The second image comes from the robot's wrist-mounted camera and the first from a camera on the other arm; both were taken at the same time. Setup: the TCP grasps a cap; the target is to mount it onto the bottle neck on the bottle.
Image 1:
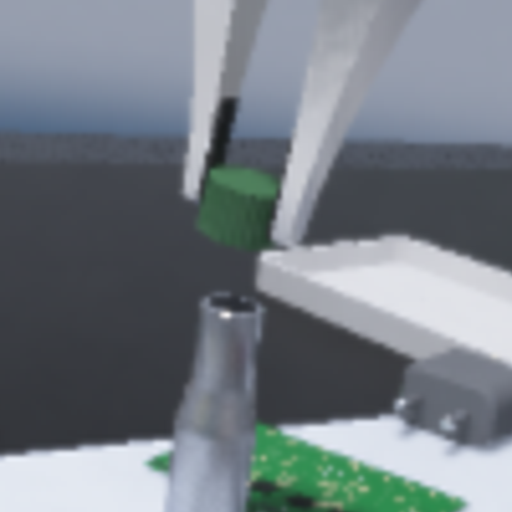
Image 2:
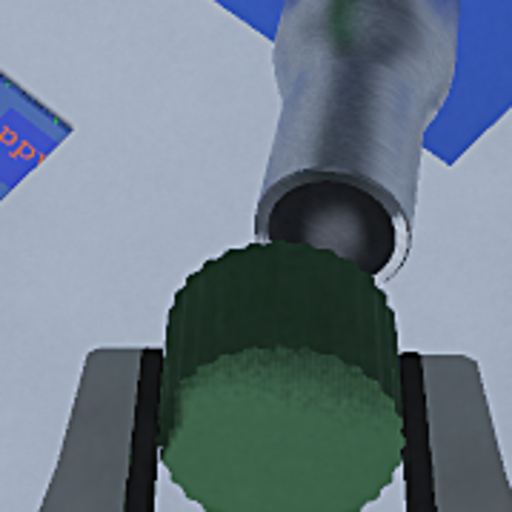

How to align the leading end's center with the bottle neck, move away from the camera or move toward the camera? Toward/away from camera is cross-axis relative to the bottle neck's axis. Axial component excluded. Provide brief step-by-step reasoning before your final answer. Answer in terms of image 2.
Image 2: leading end at (281, 332), bottle neck at (331, 233)
Image 1: leading end at (238, 233), bottle neck at (232, 304)
Let g be the gap along the axis, d the offset away from image 2's camera, and s the offset to the right in image 2
s ≈ -2.7 mm
In image 2 it looks 8.7 mm out along the axis: 0.62 g + 0.79 d + 0.01 s = 8.7
In image 1 it looks 16.0 mm out along the axis: 0.96 g - 0.2 d - 0.21 s = 16.0
Solving: g = 15.8 mm, d = -1.3 mm
Answer: away
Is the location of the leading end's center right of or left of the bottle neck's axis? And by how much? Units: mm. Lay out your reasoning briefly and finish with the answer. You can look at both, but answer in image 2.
Leading end at (281, 332), bottle neck at (331, 233)
Gap along the axis ≈ 15.9 mm
Pushed straight on, it lands at (305, 216)
Its miss has a component of 29.4 px left
Scale that way ≈ 11.03 px/mm
Offset = 29.4 / 11.03 = 2.7 mm
Answer: left, 2.7 mm
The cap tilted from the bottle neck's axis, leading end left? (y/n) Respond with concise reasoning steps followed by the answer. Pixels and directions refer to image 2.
Leading end at (281, 332)
10 mm back along its center line: (280, 418)
If it were straight, that would be at (263, 417)
The difference has a component of 16.8 px right
At about 12.83 px/mm, that's 16.8 / 12.83 = 1.3 mm
Its back end leans asin(1.3 / 10) = 7° that way, so its leading end points left
Answer: yes
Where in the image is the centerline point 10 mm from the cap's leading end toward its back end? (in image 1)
(249, 192)
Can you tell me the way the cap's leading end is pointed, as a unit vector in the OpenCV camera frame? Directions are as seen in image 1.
[-0.20, 0.90, 0.39]
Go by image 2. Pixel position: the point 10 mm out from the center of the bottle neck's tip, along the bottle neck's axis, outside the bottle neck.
(318, 305)
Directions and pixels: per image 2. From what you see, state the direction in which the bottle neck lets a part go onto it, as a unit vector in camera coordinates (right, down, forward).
[0.18, -0.45, 0.87]
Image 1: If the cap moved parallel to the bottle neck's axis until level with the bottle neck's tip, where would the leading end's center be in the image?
(229, 300)
